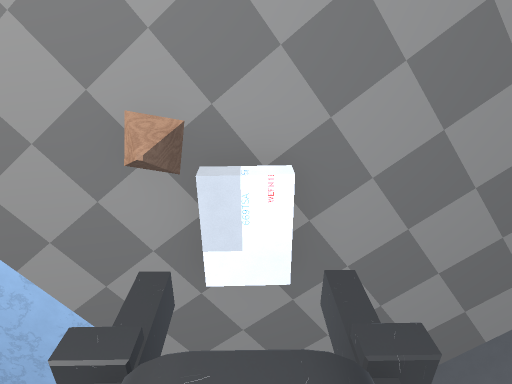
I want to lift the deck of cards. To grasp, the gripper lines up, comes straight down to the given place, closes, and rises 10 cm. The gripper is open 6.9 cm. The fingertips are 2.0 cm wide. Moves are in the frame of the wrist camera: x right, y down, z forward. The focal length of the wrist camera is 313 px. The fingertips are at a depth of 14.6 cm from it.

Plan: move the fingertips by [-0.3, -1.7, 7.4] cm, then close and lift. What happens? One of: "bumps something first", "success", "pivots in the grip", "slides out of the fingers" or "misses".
success

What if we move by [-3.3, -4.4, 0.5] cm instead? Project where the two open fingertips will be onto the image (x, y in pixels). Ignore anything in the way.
[107, 191] and [251, 191]

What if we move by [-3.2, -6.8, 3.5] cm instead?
[134, 150] and [253, 150]

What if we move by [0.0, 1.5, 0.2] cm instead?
[174, 317] and [320, 315]

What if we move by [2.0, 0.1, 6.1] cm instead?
[228, 259] and [332, 259]

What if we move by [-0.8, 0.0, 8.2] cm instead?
[192, 252] and [286, 251]

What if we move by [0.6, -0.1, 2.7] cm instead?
[197, 270] and [321, 269]

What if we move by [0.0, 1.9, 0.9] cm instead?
[178, 319] and [317, 317]
